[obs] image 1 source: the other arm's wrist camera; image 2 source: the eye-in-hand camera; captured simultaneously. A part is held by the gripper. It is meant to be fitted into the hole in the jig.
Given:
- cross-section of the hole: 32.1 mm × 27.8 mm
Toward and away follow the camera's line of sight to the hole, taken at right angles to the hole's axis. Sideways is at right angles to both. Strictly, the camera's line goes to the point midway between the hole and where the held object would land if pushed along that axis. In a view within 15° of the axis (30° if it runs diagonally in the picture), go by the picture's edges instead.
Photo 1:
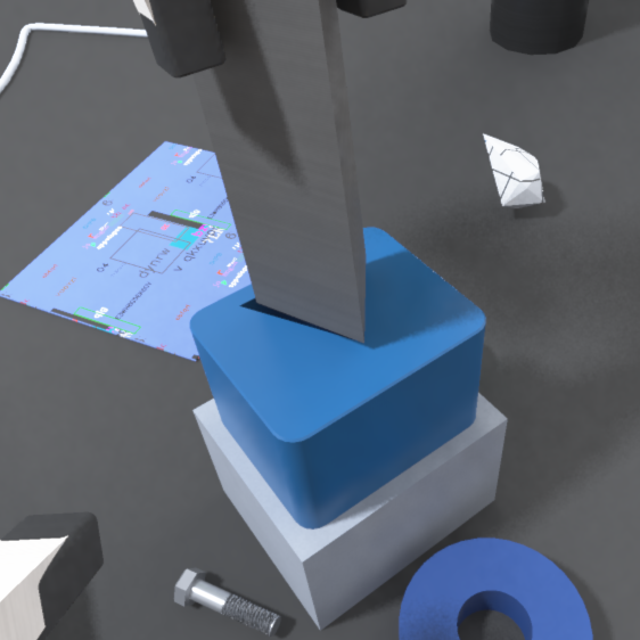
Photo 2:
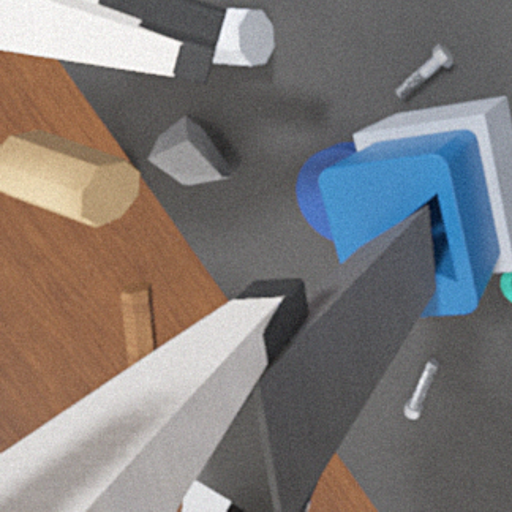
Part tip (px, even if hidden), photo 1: (329, 300)
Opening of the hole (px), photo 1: (316, 297)
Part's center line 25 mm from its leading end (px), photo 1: (314, 215)
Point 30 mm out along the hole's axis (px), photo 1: (301, 194)
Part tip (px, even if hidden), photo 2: (408, 246)
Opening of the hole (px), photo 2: (421, 240)
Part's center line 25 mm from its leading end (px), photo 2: (376, 283)
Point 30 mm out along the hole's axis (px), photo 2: (383, 287)
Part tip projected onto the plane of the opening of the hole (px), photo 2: (410, 244)
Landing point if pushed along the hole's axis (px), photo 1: (329, 305)
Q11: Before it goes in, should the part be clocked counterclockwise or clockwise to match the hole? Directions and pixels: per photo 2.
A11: counterclockwise
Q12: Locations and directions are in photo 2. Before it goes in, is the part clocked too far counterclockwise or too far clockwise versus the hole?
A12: clockwise
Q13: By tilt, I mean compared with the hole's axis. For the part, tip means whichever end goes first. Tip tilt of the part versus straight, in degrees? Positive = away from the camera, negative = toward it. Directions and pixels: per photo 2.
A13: +2°
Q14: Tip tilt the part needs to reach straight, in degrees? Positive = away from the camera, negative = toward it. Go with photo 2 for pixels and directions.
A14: -2°
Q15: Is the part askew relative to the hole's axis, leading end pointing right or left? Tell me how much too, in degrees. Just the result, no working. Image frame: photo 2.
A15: 0 deg
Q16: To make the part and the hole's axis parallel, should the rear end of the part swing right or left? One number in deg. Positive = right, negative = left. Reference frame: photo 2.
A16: 0
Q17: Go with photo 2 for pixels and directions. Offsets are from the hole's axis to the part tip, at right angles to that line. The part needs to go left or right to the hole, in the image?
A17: Right
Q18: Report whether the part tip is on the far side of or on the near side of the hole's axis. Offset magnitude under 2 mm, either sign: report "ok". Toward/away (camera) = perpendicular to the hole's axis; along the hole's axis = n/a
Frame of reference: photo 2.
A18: Far side
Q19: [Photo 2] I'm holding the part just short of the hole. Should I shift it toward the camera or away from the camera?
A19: I should shift it toward the camera.
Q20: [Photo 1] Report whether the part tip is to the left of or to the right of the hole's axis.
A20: Right
